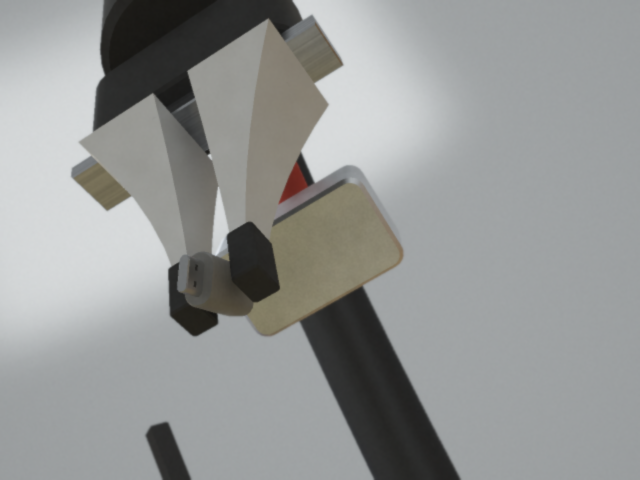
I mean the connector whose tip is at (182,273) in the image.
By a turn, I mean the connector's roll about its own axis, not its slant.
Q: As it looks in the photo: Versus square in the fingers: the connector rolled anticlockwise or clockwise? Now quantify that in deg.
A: clockwise, 28°
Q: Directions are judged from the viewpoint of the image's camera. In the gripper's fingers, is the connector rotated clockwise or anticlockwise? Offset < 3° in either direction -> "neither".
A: clockwise
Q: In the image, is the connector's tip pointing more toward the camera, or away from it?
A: toward
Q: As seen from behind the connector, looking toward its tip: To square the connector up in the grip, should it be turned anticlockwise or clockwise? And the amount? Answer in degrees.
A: clockwise, 28°
